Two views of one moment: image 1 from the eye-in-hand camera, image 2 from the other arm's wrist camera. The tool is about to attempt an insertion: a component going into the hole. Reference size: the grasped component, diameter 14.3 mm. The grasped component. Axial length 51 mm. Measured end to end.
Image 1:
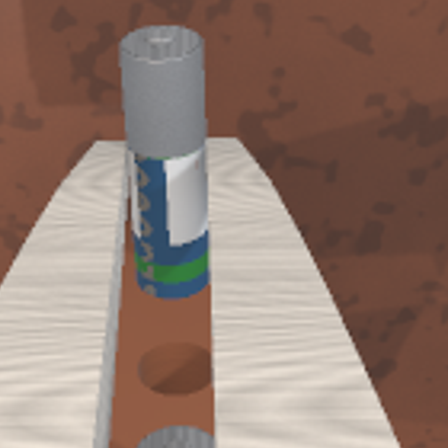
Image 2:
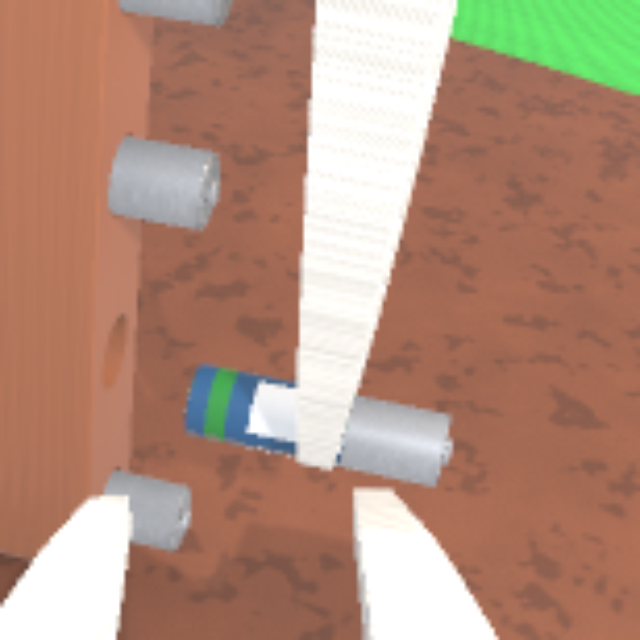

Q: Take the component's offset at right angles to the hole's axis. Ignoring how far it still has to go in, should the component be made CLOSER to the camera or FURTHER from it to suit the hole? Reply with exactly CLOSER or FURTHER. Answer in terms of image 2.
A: CLOSER
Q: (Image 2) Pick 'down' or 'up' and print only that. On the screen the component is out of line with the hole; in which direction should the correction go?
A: up
